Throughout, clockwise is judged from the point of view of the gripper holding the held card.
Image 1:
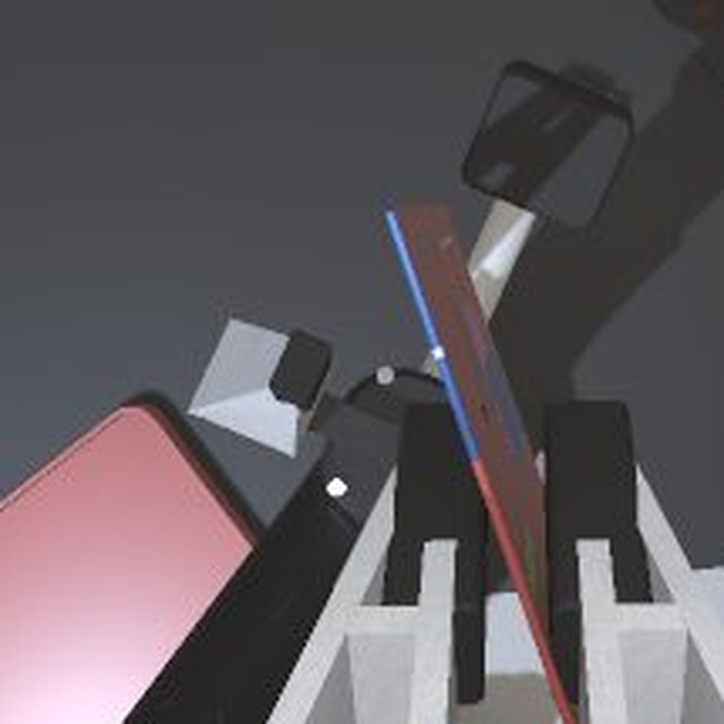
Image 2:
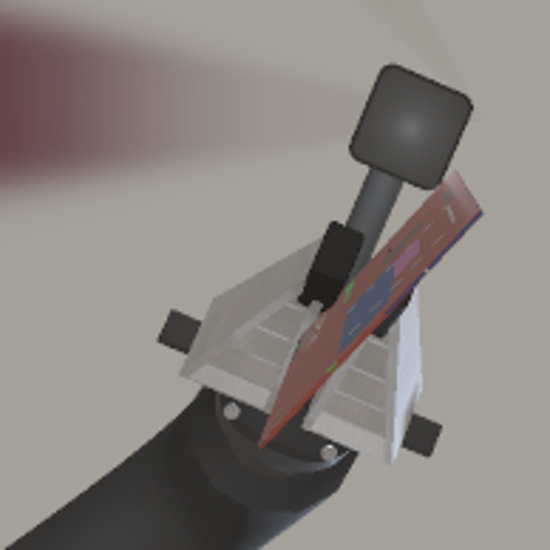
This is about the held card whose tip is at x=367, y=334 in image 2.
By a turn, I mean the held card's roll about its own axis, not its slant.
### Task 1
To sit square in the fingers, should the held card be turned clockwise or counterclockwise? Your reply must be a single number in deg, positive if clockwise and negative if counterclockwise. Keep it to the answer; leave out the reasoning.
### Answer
19
